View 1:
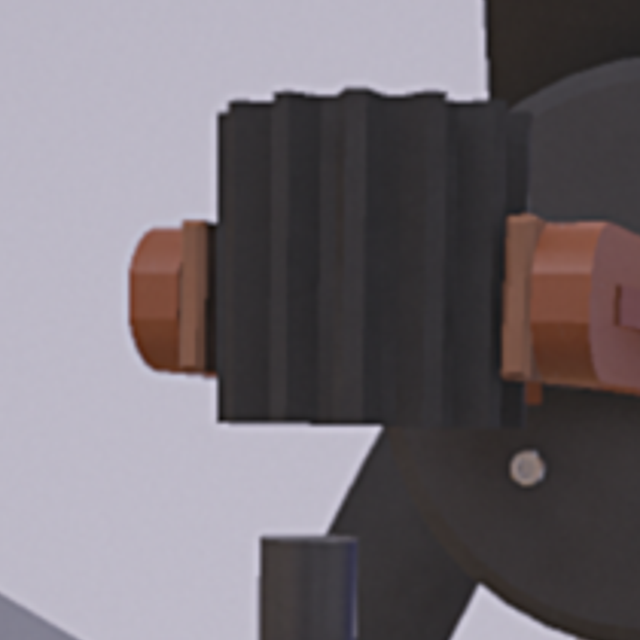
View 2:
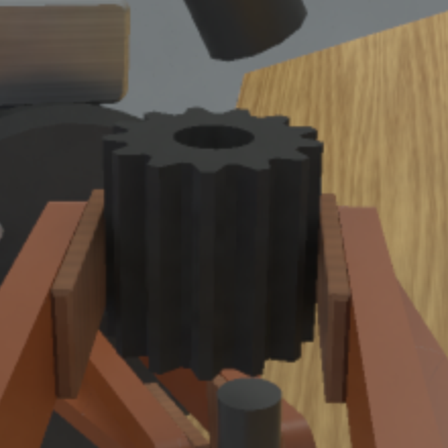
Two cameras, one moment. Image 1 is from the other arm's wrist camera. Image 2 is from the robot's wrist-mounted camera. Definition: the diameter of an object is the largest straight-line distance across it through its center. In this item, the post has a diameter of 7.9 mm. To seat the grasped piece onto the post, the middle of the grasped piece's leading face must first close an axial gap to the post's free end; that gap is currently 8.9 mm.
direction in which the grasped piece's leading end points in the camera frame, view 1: [-0.02, 0.99, 0.11]
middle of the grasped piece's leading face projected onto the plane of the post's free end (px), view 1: (368, 539)
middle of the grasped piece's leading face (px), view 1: (370, 426)
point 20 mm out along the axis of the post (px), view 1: (314, 281)
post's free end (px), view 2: (249, 393)
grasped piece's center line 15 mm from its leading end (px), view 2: (212, 210)
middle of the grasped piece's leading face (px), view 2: (211, 330)

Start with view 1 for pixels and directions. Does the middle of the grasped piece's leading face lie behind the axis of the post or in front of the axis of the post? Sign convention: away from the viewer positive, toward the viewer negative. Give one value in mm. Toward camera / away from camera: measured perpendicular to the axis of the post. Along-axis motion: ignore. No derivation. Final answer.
-1

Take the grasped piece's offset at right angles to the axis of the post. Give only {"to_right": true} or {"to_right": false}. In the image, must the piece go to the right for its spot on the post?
{"to_right": false}

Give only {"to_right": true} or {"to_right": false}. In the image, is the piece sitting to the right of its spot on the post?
{"to_right": true}
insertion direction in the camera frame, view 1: [-0.03, 0.99, 0.11]
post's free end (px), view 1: (308, 537)
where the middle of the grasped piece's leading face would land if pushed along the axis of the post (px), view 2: (211, 397)

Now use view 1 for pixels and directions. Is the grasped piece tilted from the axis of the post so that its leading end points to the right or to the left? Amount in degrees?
1° right
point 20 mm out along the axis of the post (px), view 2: (251, 239)
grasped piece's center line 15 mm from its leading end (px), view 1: (373, 231)

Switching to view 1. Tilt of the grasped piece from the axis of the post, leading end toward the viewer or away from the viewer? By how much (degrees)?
0°

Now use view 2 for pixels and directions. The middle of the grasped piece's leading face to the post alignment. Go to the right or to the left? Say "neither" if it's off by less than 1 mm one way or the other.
right

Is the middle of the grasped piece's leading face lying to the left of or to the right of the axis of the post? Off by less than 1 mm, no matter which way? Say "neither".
left
